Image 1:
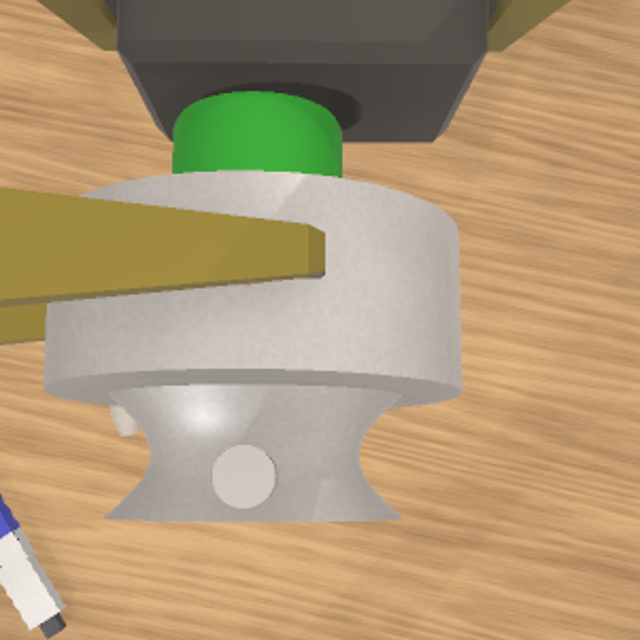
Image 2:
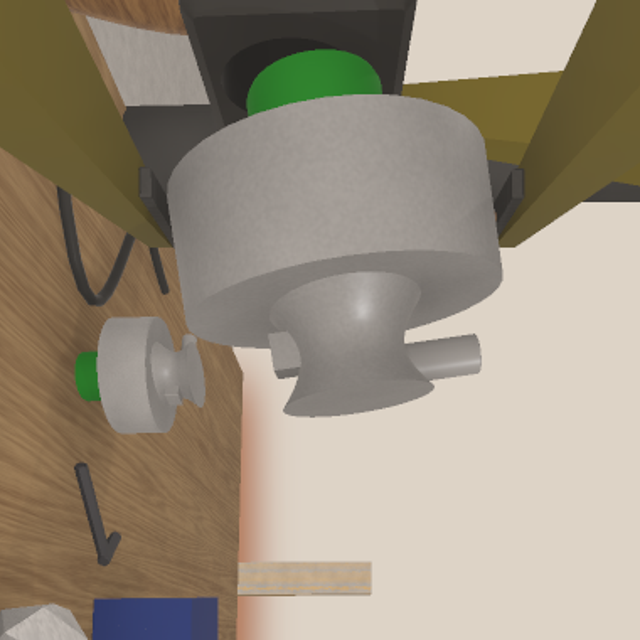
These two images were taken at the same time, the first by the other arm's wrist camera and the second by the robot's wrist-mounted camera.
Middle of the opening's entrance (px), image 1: [279, 113]
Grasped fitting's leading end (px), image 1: [258, 127]
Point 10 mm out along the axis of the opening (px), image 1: [279, 178]
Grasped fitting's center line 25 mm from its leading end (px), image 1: [256, 292]
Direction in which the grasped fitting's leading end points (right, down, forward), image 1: [0.00, -0.99, 0.14]
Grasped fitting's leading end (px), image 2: [313, 91]
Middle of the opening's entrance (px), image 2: [291, 83]
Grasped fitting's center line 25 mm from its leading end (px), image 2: [333, 228]
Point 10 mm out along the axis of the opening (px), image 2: [294, 137]
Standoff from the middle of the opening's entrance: 3.5 mm
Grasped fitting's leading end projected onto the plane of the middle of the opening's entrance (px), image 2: [312, 72]
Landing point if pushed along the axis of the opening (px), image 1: [258, 104]
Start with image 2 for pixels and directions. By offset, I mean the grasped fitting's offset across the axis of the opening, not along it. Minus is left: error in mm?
3.9 mm
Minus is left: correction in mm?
-3.9 mm
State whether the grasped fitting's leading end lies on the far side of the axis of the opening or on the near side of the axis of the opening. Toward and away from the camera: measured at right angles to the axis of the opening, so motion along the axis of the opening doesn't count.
Near side
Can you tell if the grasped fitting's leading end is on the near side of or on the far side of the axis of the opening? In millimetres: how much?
3.1 mm to the near side
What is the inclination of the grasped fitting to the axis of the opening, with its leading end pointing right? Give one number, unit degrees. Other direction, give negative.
-5
